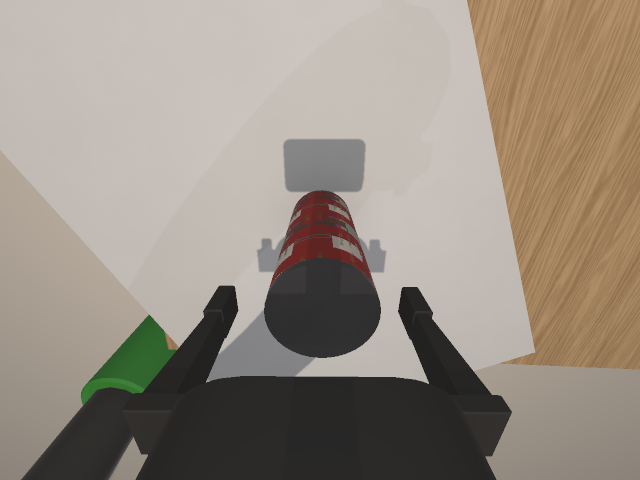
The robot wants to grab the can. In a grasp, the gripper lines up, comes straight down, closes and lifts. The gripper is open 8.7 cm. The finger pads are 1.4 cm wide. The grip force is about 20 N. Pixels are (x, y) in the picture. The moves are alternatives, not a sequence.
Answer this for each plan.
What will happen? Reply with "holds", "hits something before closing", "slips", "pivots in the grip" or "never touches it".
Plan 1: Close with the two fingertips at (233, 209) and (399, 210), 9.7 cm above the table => never touches it
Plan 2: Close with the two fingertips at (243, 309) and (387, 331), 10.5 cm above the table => slips
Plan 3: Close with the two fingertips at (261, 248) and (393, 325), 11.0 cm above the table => holds
